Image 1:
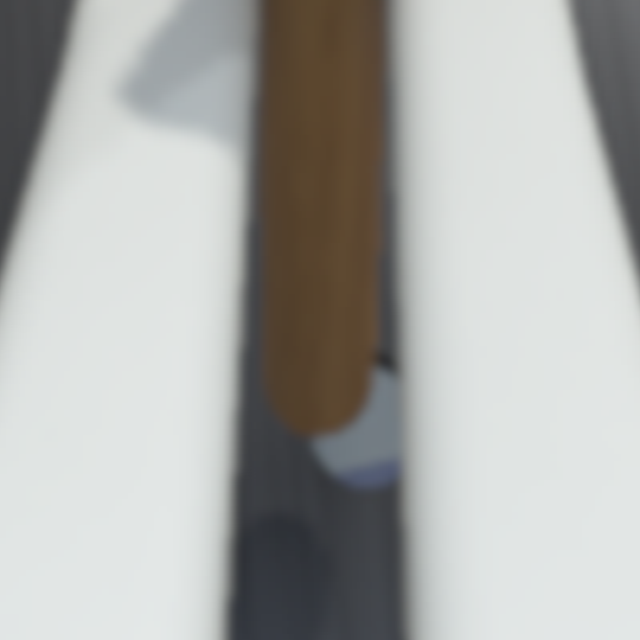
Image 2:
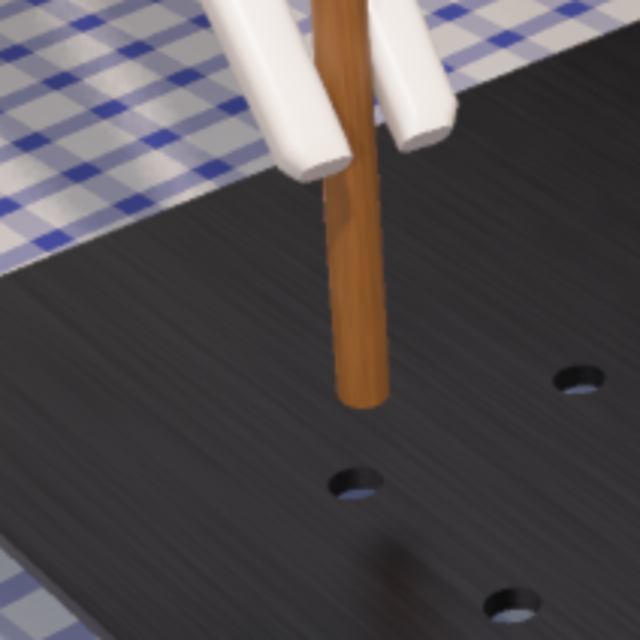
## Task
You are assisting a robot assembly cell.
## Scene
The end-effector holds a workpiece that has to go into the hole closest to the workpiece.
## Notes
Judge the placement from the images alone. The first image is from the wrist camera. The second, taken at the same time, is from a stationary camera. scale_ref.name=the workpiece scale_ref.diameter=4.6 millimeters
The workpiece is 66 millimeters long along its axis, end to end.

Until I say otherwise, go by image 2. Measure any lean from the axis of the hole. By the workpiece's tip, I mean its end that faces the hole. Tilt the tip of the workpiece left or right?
Right
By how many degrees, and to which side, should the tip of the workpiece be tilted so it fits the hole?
4° to the right
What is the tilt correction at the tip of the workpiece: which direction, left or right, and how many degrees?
Right, 4°
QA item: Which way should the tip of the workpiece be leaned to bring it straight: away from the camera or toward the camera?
The tip should be leaned 8° toward the camera.
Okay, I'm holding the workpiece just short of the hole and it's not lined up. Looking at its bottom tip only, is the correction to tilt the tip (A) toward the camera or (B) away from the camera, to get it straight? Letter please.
A
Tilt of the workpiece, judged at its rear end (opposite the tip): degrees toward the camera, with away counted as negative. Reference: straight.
8°
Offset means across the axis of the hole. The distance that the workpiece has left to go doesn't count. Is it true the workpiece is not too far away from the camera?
No
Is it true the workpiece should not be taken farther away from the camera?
Yes
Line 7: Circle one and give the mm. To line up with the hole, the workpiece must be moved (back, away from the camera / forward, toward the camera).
Forward, toward the camera, 1 mm
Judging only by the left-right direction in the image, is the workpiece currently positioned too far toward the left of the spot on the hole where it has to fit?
No
